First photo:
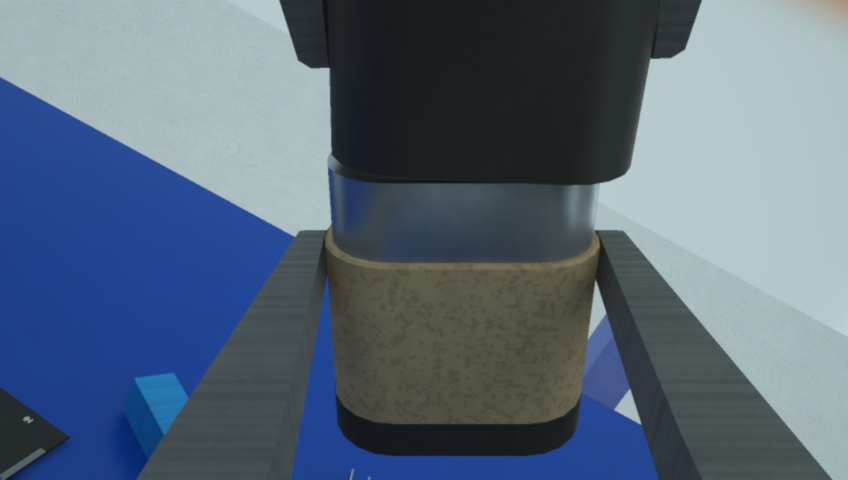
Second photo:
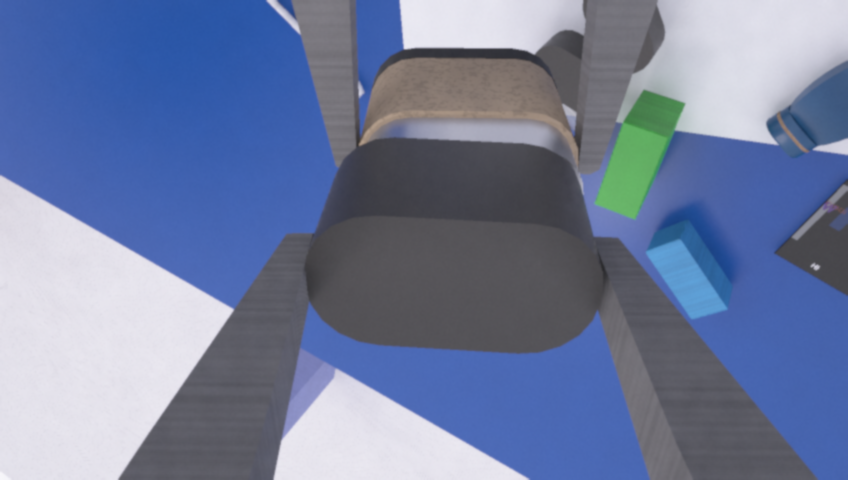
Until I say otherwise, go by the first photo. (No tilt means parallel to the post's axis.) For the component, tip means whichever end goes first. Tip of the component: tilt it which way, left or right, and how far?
2° to the right
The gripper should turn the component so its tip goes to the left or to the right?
So the tip goes to the right.
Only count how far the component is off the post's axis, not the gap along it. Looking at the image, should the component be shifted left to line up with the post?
Yes
